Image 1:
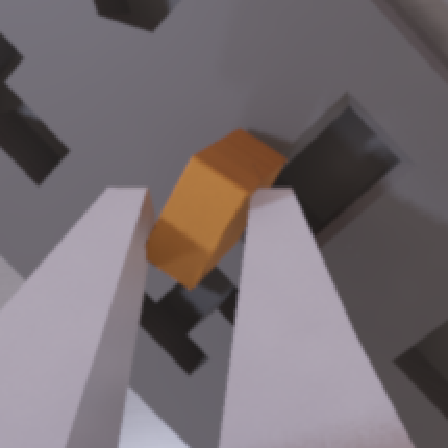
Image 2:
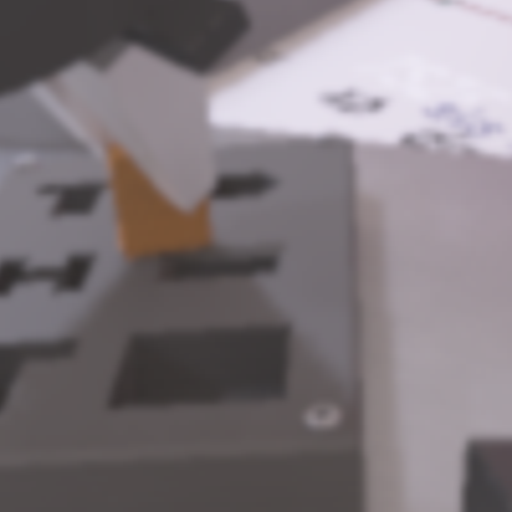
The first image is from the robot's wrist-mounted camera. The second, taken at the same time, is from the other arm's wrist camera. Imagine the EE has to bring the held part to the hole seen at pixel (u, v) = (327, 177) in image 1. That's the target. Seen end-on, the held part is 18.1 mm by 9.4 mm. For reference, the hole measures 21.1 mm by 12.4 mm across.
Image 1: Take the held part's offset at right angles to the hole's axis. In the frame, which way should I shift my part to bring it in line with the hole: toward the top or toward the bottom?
top
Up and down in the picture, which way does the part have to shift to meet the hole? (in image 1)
Up
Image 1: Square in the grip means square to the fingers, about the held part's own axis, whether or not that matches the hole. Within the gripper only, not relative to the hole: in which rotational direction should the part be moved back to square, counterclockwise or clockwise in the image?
Counterclockwise
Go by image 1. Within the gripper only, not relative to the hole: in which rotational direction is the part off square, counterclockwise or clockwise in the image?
Clockwise
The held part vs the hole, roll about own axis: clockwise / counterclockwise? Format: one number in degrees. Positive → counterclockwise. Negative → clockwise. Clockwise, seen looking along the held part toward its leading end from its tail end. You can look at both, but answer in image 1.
14
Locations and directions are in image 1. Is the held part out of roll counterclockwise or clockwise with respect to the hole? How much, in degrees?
14° counterclockwise
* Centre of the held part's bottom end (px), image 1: [238, 186]
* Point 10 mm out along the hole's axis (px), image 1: [314, 194]
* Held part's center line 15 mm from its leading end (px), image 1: [206, 212]
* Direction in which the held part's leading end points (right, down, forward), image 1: [0.22, -0.29, 0.93]
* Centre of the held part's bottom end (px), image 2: [165, 244]
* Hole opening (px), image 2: [223, 261]
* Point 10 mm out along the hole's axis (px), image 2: [217, 213]
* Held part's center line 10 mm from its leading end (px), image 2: [159, 197]
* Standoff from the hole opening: 1.1 mm
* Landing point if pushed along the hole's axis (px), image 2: [166, 249]
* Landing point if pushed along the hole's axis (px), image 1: [240, 184]
